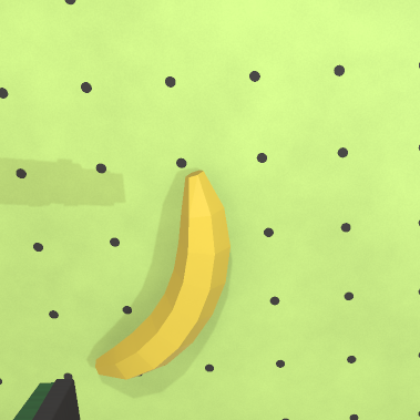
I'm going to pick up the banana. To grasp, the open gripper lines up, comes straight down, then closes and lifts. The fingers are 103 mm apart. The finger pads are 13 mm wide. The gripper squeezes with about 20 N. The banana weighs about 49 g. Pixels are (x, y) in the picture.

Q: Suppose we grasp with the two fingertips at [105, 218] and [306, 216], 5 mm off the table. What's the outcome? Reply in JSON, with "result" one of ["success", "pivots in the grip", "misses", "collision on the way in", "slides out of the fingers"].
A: {"result": "success"}
